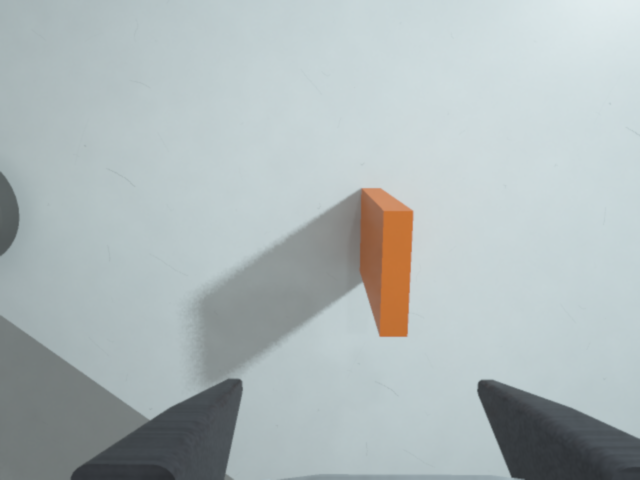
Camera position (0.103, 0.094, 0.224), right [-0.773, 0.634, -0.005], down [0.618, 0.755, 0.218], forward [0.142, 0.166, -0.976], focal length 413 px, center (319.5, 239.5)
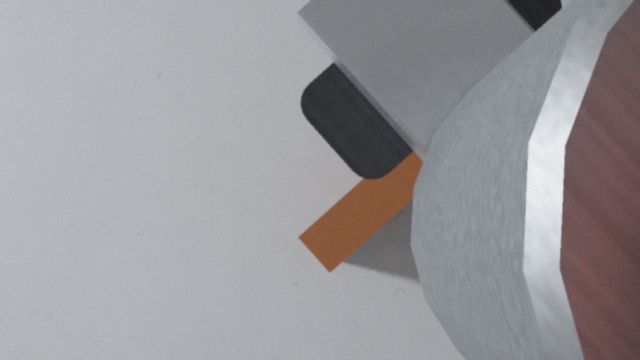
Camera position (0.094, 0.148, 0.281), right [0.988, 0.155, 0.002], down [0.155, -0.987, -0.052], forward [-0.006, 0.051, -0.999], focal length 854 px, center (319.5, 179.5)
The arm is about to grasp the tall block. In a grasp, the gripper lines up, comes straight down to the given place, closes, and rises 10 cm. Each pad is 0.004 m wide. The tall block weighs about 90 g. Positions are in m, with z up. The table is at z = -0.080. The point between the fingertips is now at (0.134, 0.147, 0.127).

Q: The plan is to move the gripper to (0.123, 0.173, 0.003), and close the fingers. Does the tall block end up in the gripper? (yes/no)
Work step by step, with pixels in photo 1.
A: Open fingertips: (329, 282) and (438, 283)
Their height above the table: 0.083 m
Way in: clear.
The fingers overlap it by 0.030 m from their tips.
Width at the pads: 0.013 m
Once gripped, the pads press on it head-on.
Weight: about 90 g
Center of mass: (380, 248), 0.013 m horizontally from the middle of where it's gripped
The pads can hold that.
Answer: yes

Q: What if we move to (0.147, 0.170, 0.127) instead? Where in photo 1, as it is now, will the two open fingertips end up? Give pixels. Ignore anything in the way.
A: (263, 470) and (486, 471)

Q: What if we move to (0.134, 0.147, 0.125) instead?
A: (243, 382) and (475, 383)

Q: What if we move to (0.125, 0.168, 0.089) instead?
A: (320, 353) and (493, 353)

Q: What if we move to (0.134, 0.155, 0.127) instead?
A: (262, 409) and (494, 410)

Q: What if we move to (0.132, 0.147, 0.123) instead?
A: (251, 373) and (479, 374)

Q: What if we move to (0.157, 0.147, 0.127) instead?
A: (178, 434) and (406, 435)
